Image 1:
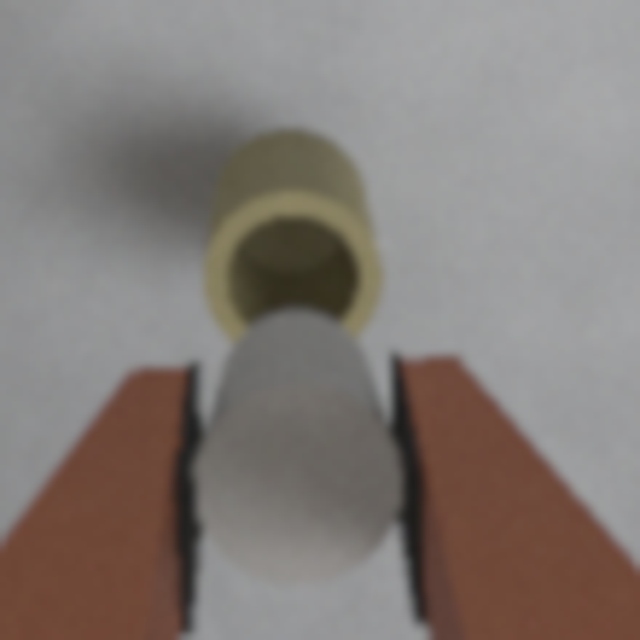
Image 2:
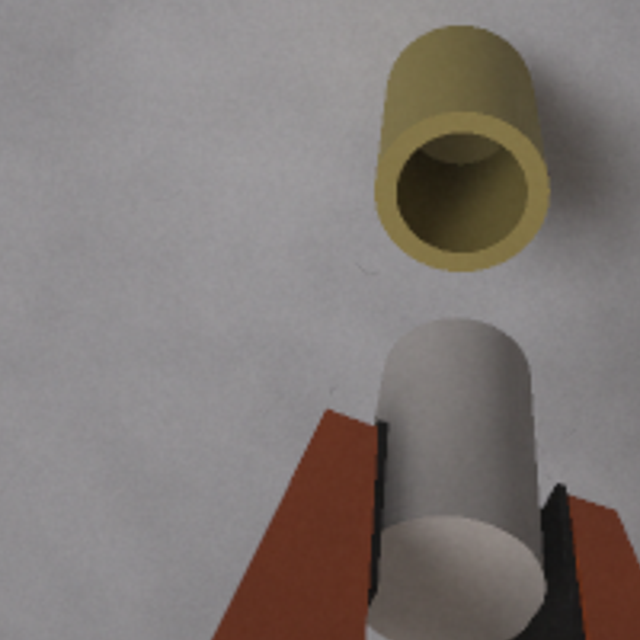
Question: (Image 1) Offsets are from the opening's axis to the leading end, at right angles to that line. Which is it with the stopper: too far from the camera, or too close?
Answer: Too close to the camera, 2 mm.

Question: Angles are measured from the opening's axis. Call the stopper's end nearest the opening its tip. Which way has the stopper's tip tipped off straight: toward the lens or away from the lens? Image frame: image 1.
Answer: Away from the lens, by 6°.

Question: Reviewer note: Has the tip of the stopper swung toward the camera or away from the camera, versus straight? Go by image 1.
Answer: The tip has swung 6° away from the camera.

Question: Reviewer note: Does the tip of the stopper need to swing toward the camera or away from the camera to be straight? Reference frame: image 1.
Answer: The tip needs to swing 6° toward the camera.
